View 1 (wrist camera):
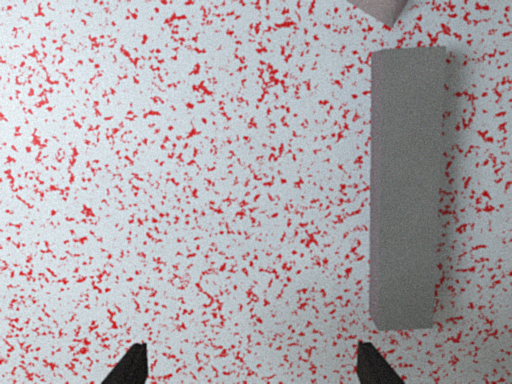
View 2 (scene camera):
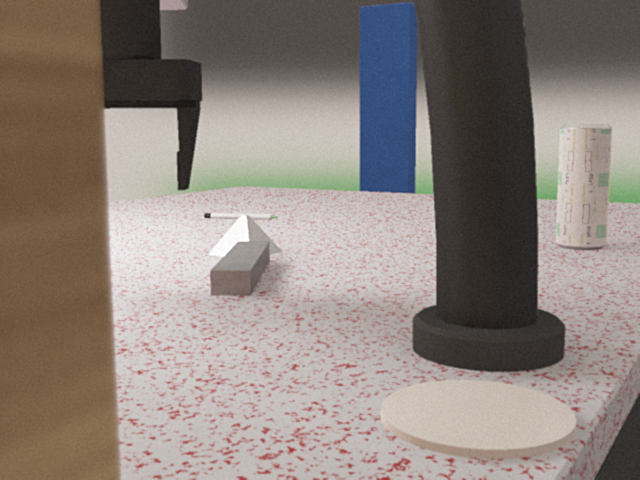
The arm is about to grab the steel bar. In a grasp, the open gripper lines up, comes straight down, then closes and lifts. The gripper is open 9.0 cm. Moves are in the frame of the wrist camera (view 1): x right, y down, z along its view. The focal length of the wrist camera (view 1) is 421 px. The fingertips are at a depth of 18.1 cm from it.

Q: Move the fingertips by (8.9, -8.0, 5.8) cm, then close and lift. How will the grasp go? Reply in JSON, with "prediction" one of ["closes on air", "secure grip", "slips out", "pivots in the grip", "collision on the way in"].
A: {"prediction": "secure grip"}
